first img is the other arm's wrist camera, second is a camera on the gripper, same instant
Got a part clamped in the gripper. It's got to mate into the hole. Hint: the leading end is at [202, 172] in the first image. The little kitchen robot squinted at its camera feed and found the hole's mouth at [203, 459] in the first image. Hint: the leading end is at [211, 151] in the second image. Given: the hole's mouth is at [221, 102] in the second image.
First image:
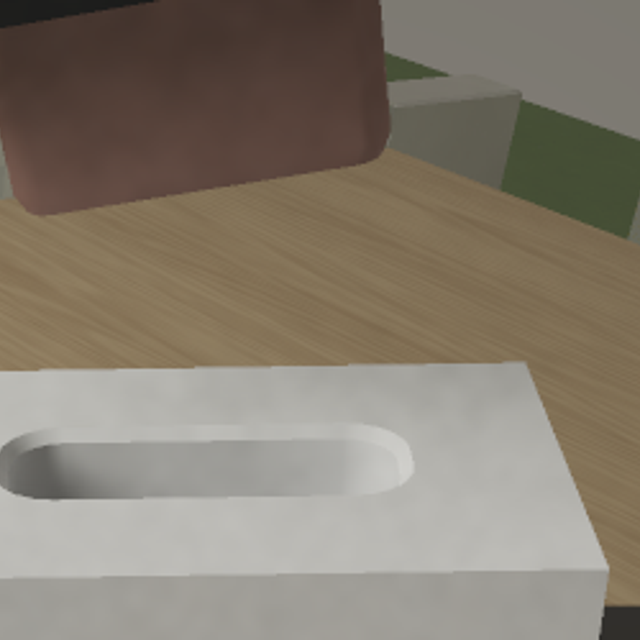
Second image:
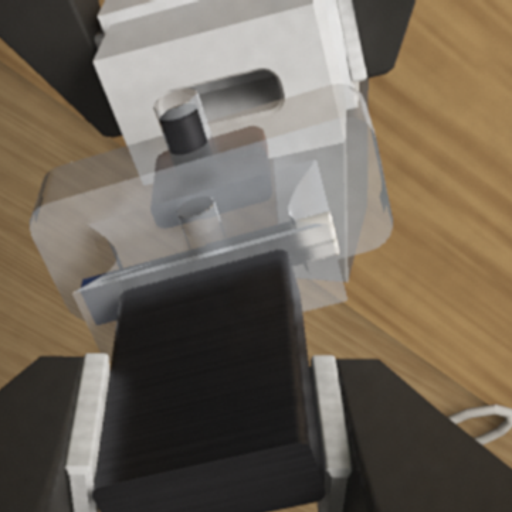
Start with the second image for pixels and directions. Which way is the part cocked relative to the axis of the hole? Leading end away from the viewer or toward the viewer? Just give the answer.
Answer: Away
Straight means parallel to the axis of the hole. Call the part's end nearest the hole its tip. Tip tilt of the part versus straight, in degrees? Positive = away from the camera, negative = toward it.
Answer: +7°
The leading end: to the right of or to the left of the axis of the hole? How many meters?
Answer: 0.000 m
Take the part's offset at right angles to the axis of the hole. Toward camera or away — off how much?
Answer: 1 mm away from the camera.
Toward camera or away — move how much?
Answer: 1 mm toward the camera.
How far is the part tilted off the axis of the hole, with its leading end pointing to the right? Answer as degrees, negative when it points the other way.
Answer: -5
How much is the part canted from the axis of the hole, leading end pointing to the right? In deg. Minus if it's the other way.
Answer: -5
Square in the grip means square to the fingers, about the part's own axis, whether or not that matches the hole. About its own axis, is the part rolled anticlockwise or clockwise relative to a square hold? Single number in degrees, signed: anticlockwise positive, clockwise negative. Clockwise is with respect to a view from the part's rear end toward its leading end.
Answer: +18
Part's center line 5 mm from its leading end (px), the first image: [182, 44]
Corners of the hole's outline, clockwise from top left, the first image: [13, 433], [392, 427], [406, 488], [1, 494]
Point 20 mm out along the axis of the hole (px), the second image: [203, 177]
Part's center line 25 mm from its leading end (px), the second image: [210, 245]
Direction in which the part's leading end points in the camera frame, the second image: [0.01, -0.65, 0.76]
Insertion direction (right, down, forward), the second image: [0.12, -0.72, 0.68]
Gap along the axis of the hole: 0.012 m
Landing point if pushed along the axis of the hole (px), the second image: [221, 107]
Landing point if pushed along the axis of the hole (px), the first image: [205, 452]
